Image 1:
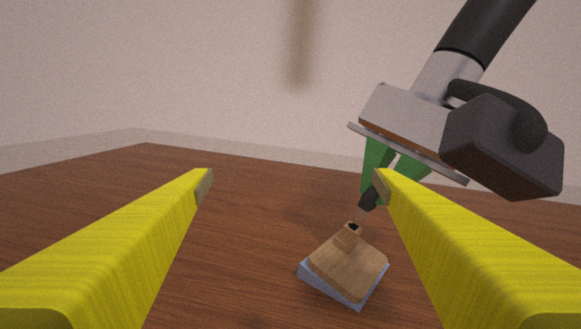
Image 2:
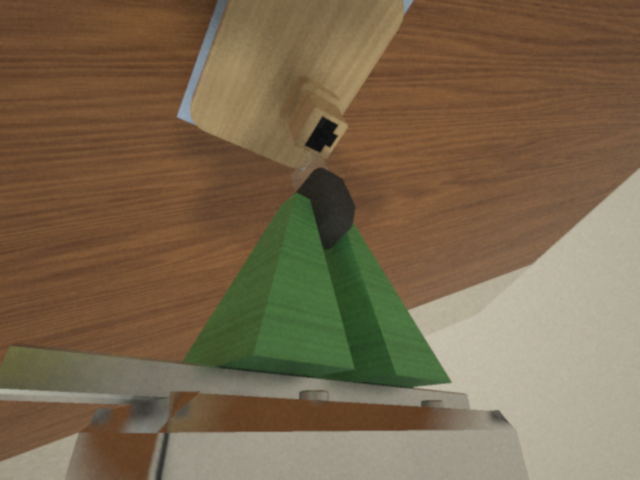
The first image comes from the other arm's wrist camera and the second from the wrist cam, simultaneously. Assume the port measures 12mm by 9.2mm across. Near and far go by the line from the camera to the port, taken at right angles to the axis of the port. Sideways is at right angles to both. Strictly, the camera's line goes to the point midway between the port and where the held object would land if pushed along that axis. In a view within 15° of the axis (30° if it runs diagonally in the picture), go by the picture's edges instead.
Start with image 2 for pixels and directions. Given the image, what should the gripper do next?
Twist the grasped connector 6° anticlockwise, as seen from its tail end. Move the grasped connector 8.8 mm to the right and 7.5 mm toward the viewer. Then push it straight in.
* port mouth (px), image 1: (353, 226)
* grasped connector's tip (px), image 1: (359, 219)
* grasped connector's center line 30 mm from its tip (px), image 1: (372, 193)
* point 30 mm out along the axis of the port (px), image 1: (366, 200)
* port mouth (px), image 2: (321, 135)
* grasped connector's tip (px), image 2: (307, 167)
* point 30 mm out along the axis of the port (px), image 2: (344, 185)
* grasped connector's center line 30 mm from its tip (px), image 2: (326, 222)
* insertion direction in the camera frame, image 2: [-0.22, -0.69, 0.69]
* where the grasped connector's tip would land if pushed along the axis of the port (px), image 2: (305, 162)
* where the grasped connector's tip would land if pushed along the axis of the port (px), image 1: (358, 222)
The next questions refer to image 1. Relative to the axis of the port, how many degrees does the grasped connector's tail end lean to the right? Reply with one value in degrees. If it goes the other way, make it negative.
0
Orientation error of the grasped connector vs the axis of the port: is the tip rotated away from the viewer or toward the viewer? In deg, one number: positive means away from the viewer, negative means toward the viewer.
0
